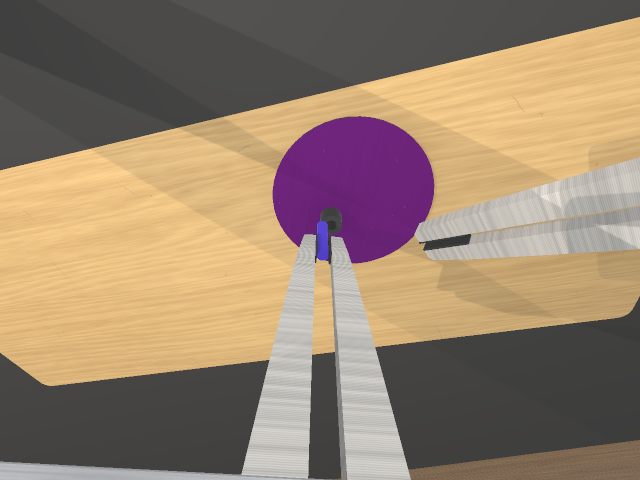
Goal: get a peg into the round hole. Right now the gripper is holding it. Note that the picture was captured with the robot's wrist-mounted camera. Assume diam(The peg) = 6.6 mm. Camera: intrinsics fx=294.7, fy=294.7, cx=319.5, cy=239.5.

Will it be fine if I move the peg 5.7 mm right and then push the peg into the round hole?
Yes. It's already straight, so go ahead.
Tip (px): (322, 225)
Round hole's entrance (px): (331, 225)
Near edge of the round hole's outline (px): (331, 220)
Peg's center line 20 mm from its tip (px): (322, 243)
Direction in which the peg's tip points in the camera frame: [0.00, -0.57, 0.82]
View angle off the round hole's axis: 32°
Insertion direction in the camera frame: [0.01, -0.56, 0.83]
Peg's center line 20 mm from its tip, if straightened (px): (321, 243)
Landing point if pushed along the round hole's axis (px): (322, 224)
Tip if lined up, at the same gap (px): (331, 225)
